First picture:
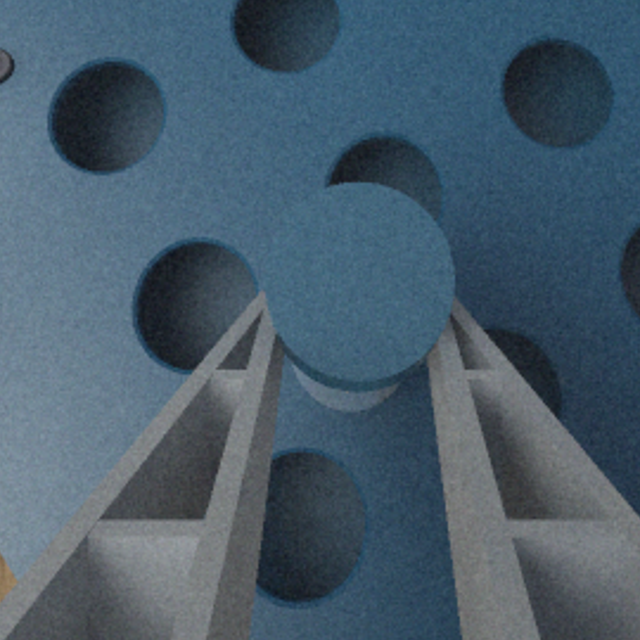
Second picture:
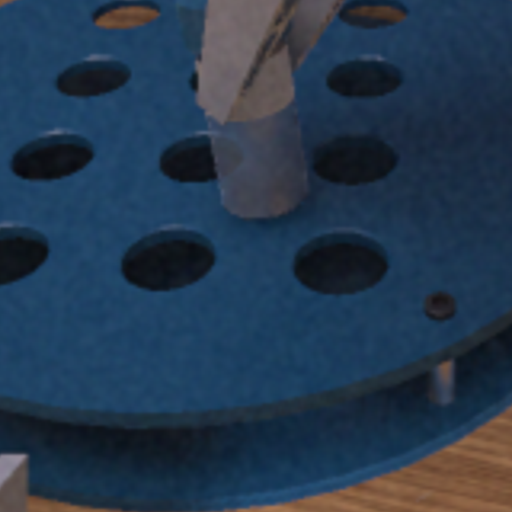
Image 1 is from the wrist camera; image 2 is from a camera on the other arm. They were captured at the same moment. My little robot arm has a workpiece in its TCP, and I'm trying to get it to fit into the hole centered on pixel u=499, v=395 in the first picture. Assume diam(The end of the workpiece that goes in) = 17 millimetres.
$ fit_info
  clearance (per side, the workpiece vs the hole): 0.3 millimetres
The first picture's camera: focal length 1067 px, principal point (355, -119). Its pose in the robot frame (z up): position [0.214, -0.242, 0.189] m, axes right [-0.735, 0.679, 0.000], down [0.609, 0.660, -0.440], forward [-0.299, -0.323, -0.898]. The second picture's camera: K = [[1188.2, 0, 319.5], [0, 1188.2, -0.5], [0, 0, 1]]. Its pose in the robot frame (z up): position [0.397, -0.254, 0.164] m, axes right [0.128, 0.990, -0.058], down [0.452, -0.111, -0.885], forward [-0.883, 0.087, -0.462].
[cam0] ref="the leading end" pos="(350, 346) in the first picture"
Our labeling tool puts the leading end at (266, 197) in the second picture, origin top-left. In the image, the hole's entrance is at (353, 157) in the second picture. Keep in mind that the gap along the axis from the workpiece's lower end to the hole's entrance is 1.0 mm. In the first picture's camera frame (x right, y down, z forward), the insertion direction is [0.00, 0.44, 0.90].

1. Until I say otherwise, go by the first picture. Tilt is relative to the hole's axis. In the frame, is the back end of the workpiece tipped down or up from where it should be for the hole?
up
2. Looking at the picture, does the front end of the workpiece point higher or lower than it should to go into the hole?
lower
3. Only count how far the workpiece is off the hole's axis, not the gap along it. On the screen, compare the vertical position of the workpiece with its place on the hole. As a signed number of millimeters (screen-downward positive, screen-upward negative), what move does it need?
+6 mm
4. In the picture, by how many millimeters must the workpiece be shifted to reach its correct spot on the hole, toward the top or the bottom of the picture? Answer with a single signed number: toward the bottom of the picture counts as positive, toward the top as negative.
+6 mm
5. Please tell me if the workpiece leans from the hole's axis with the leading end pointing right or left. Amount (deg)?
2 degrees left
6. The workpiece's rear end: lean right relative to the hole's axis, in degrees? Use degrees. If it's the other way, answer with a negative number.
+2
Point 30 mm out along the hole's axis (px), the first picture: (531, 393)
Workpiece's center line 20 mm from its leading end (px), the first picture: (353, 319)
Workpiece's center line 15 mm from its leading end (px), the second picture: (254, 130)
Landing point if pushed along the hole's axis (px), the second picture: (266, 202)
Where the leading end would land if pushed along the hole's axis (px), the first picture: (350, 346)
